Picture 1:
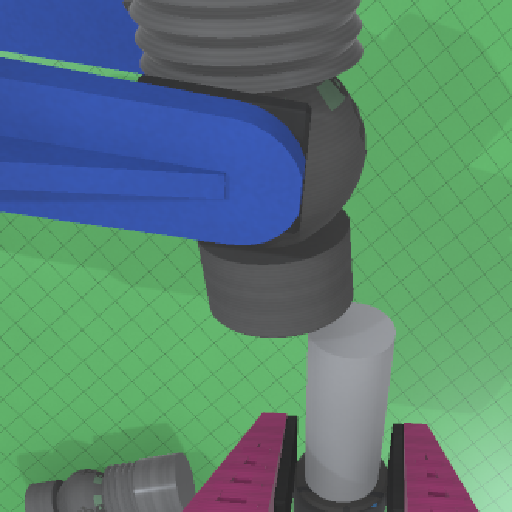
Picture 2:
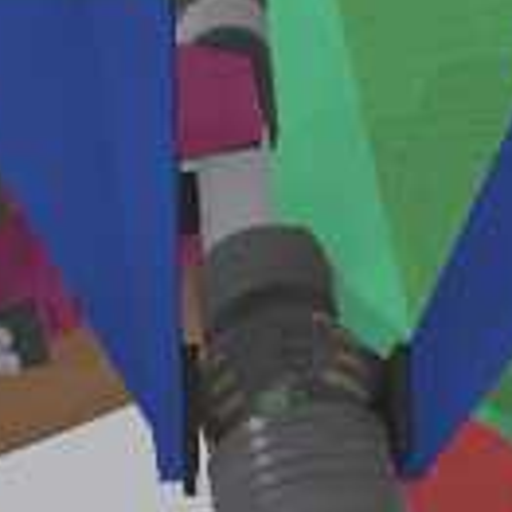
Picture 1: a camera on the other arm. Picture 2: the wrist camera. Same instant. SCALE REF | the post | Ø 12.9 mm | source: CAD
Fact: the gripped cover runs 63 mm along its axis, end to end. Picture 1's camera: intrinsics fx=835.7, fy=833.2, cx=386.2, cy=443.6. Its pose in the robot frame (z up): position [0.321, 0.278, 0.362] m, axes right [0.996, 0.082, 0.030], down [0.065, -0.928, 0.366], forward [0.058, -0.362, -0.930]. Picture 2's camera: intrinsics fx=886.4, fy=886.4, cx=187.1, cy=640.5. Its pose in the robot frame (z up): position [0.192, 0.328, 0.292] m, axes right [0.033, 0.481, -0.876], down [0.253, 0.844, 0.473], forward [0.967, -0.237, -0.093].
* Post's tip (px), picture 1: (352, 329)
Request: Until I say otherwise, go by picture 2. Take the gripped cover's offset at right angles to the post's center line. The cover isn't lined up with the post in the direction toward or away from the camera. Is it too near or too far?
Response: Too near
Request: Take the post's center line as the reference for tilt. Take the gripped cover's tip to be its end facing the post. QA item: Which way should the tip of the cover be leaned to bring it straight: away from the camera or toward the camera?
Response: The tip should be leaned 6° toward the camera.
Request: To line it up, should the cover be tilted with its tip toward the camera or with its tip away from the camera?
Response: Tilt it 6° with its tip toward the camera.
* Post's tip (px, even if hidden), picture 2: (244, 298)
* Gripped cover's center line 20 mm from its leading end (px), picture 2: (280, 380)
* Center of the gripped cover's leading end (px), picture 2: (259, 275)
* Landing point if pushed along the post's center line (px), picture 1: (282, 316)
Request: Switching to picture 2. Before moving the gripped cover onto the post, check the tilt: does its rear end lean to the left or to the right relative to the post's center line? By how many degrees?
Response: Right, 5°
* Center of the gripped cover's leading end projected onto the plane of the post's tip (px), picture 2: (257, 256)
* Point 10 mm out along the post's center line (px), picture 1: (356, 272)
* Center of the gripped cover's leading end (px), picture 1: (281, 297)
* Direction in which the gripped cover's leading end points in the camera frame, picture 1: [0.02, 0.74, 0.67]
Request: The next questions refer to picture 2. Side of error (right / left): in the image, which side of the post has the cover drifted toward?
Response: Right
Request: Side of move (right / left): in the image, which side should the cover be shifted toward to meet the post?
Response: Left
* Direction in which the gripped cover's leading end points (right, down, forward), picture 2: [-0.13, -0.93, 0.35]
